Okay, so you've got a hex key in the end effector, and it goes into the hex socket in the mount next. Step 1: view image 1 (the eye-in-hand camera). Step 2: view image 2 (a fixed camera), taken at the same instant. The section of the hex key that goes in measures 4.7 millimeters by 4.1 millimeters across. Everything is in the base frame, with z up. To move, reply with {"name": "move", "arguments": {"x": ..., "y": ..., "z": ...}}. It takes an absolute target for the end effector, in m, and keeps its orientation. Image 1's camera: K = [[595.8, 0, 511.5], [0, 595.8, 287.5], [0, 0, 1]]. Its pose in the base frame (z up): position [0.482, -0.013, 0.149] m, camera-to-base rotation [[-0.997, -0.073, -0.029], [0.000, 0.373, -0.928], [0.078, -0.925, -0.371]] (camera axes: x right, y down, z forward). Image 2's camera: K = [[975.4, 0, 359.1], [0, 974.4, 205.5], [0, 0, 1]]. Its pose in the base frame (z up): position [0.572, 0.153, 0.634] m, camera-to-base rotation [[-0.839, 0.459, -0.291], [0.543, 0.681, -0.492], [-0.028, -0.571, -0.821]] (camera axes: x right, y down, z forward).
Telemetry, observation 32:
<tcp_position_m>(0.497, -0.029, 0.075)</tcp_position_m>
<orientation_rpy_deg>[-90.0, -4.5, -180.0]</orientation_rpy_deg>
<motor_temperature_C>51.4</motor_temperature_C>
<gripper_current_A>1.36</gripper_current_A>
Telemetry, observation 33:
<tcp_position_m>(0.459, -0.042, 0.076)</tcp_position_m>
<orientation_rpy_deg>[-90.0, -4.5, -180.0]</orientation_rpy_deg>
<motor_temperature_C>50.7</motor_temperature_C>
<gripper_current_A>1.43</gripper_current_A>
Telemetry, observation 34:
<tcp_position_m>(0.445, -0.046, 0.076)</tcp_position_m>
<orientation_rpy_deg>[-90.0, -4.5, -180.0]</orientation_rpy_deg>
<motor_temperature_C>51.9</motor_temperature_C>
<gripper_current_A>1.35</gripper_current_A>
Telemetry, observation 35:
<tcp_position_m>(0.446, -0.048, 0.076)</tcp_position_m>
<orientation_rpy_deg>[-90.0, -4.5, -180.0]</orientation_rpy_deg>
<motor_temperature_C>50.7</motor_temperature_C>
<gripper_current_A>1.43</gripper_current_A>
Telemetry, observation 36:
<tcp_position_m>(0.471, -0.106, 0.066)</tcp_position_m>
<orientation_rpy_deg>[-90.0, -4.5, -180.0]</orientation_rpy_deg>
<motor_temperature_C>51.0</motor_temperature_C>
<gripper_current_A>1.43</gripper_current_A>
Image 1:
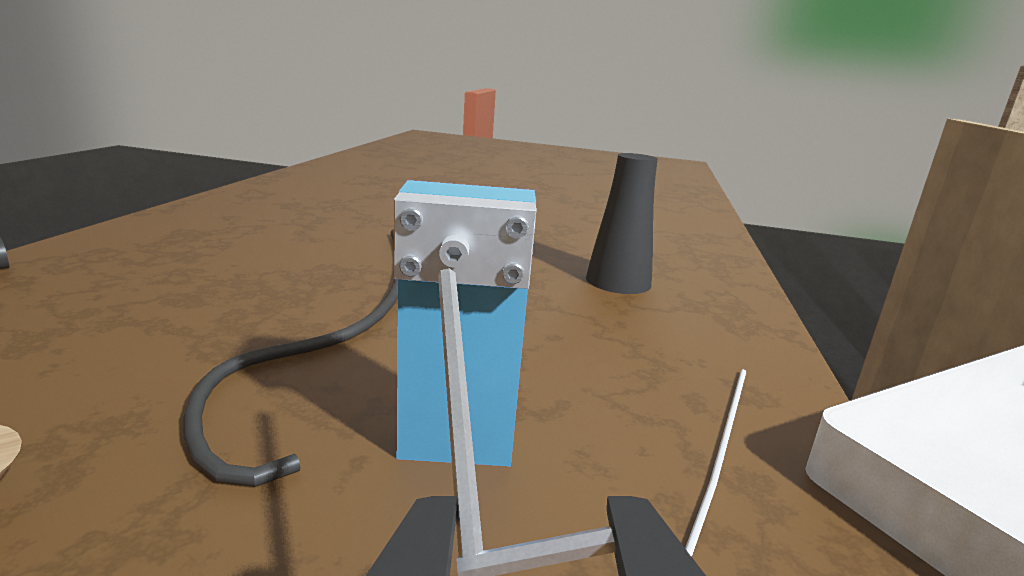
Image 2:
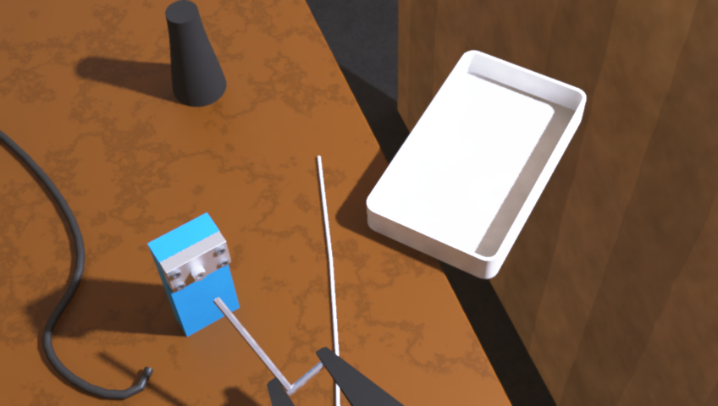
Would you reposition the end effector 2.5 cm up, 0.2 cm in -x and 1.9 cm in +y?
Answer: {"name": "move", "arguments": {"x": 0.469, "y": -0.087, "z": 0.091}}

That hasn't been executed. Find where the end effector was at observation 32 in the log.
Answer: (0.497, -0.029, 0.075)

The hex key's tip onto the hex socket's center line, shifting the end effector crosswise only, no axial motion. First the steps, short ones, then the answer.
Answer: Now at (0.471, -0.106, 0.066)
Move by (0.000, 0.000, -0.002)
x: 0.471 + 0.000 = 0.471
y: -0.106 + 0.000 = -0.106
z: 0.066 - 0.002 = 0.064
Answer: {"name": "move", "arguments": {"x": 0.471, "y": -0.106, "z": 0.064}}
